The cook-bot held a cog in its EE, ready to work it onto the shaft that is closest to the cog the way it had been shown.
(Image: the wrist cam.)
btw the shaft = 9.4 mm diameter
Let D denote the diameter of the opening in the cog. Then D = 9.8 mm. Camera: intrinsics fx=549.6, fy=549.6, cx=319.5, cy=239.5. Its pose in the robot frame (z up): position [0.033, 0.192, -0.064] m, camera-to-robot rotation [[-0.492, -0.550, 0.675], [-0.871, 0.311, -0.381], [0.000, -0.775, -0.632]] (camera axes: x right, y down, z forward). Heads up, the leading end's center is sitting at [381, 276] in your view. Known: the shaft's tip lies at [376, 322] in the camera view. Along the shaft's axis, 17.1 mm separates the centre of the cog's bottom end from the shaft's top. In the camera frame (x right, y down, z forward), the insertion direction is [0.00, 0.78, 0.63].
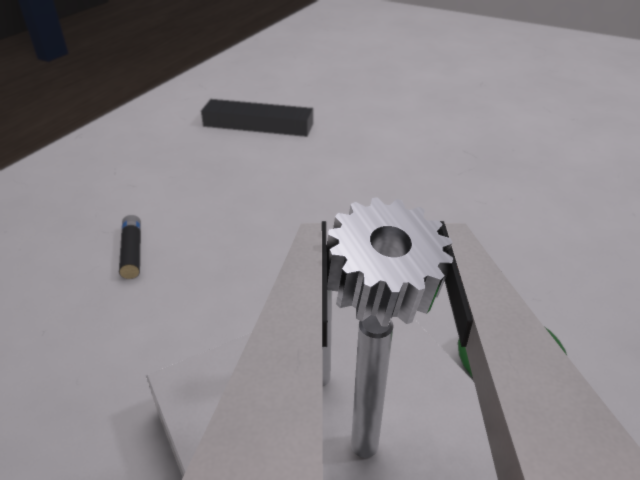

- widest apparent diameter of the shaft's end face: 29 px
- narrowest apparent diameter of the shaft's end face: 21 px
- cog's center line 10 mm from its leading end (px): [388, 250]
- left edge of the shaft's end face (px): [362, 321]
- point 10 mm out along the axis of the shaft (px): [378, 296]
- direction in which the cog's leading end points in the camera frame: [-0.08, 0.67, 0.74]
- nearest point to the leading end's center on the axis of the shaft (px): [380, 276]
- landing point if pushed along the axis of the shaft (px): [376, 323]

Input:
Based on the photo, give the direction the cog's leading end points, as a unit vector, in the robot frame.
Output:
[0.17, 0.00, -0.98]

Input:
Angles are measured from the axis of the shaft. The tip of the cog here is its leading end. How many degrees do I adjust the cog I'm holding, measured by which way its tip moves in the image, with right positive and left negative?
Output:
6°

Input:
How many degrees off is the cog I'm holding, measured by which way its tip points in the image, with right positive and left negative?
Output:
-6°

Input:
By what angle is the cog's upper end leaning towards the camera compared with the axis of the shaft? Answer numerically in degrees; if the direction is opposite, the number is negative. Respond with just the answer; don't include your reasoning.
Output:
+8

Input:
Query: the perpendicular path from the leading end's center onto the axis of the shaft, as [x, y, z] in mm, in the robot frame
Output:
[0.2, 0.0, 0.0]
